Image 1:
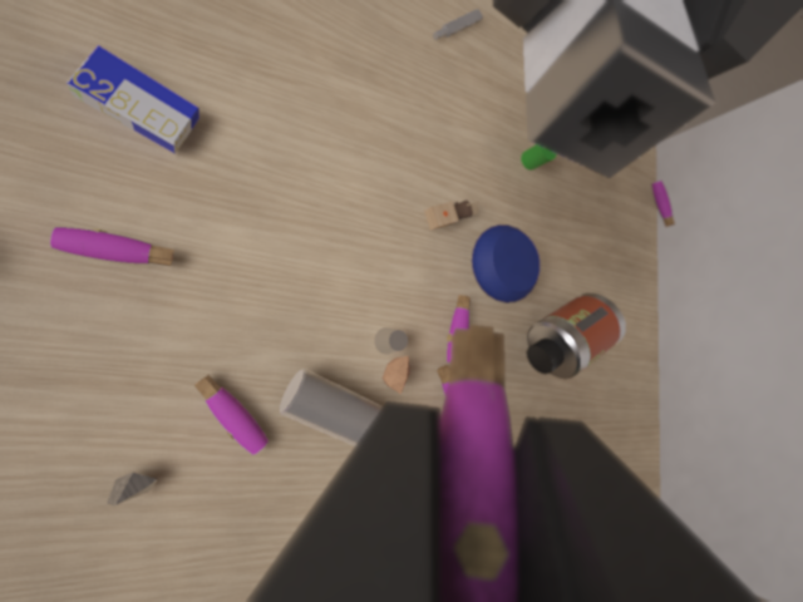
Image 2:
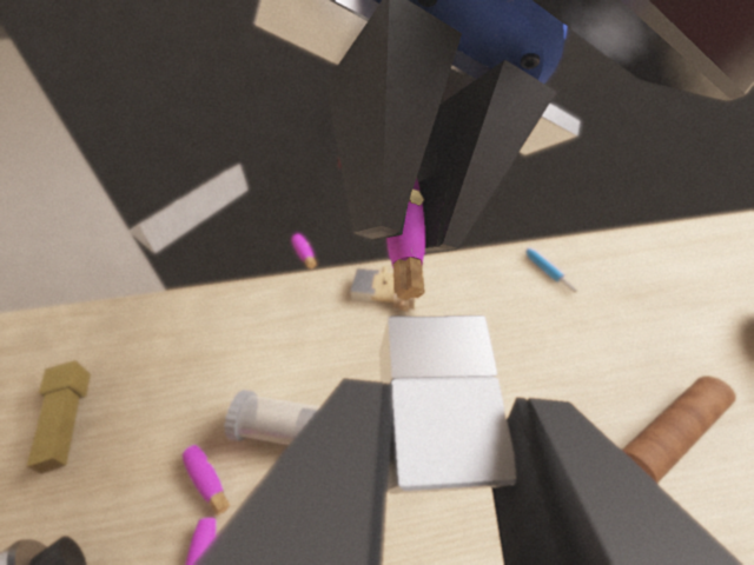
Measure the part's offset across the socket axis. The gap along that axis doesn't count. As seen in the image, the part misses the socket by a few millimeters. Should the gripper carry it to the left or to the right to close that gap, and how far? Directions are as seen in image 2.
To the right, 2.6 mm
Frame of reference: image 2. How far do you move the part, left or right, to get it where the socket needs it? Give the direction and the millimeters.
2.6 mm right
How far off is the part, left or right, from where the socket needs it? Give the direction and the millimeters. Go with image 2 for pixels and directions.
2.6 mm left
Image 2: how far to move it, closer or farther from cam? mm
closer, 26.3 mm
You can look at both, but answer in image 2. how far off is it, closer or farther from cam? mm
farther, 26.3 mm
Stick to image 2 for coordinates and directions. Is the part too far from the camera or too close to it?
Too far from the camera, by 26.3 mm.
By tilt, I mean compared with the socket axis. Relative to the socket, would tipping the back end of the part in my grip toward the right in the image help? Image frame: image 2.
No
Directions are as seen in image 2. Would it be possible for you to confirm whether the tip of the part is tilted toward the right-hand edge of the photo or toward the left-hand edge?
It is tilted toward the left-hand edge.
